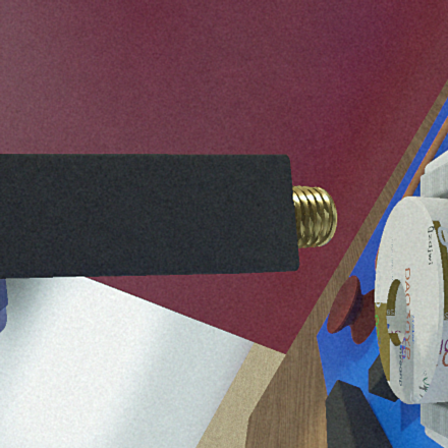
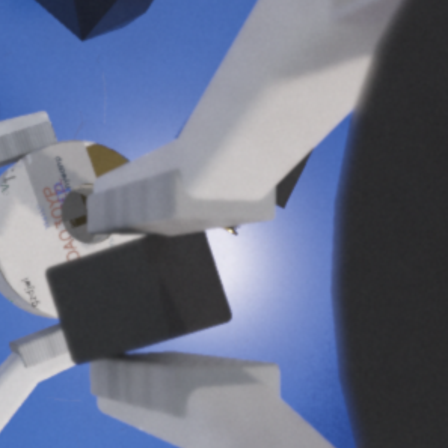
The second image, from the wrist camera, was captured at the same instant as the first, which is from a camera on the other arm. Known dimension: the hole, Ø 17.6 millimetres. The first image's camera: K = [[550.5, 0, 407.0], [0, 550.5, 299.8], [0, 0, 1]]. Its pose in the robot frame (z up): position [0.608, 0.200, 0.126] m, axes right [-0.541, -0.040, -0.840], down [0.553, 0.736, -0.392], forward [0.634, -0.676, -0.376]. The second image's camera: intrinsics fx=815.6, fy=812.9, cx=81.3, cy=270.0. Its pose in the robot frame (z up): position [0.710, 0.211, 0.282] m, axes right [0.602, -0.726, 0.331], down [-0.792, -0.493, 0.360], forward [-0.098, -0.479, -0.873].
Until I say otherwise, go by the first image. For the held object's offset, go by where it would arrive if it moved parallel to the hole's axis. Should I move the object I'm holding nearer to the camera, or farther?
I should move it nearer.

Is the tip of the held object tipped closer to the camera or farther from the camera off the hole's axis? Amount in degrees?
Farther, 30°

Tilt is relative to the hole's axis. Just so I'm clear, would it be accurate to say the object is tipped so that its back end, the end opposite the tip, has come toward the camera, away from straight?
Yes

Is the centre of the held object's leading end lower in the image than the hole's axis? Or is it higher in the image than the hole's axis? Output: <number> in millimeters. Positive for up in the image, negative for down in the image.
24.5

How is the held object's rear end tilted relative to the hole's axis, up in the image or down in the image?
Down

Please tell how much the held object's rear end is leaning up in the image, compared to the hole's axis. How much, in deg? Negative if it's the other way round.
-5
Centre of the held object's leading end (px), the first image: [318, 217]
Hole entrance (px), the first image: [396, 312]
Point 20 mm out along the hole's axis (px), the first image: [319, 313]
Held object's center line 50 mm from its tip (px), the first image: [122, 219]
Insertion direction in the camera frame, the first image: [0.95, 0.00, 0.32]
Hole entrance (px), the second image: [90, 213]
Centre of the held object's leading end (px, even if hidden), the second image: [175, 283]
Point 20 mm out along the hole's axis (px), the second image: [114, 205]
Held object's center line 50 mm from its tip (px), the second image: [148, 290]
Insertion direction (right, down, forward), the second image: [-0.30, 0.04, 0.95]
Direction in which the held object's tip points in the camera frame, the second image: [0.22, -0.02, 0.97]
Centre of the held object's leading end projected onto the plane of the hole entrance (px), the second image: [149, 284]
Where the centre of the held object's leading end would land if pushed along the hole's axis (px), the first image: [385, 220]
